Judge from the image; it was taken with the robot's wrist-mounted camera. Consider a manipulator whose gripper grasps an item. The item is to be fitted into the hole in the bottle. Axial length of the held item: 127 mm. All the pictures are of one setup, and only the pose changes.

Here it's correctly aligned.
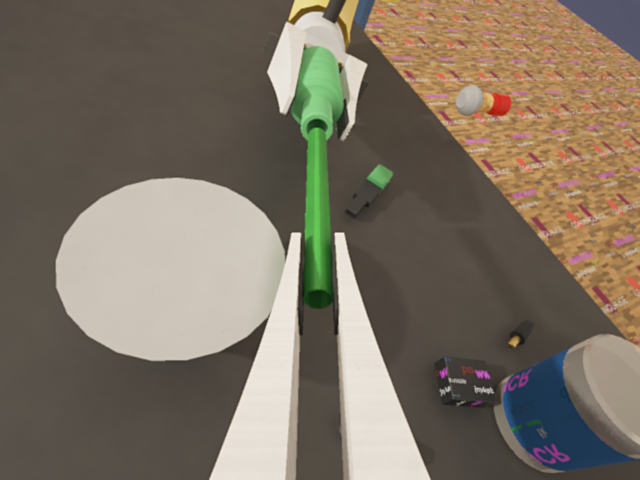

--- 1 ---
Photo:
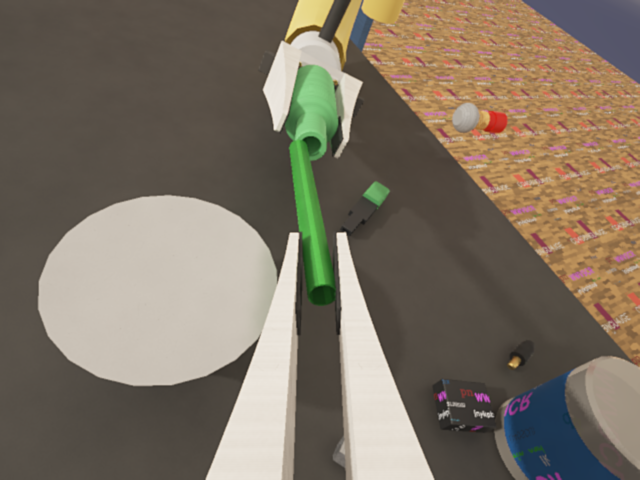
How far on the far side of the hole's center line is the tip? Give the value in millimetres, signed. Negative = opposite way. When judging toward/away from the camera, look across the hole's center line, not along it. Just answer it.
1
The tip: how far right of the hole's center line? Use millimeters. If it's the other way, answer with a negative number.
-7
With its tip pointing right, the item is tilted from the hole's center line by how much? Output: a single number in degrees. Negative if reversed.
-6
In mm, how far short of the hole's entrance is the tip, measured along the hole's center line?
2 mm

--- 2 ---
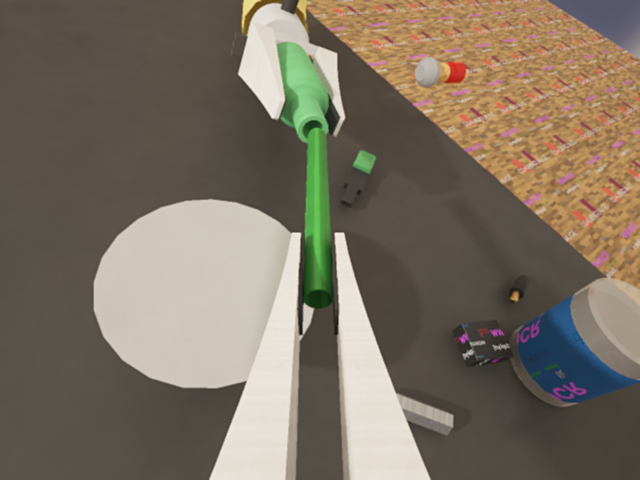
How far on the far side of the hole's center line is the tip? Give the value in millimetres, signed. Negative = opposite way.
-2
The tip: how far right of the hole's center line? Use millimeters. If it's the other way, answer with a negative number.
1
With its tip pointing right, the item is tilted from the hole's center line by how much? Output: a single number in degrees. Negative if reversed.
9
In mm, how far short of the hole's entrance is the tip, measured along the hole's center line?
13 mm
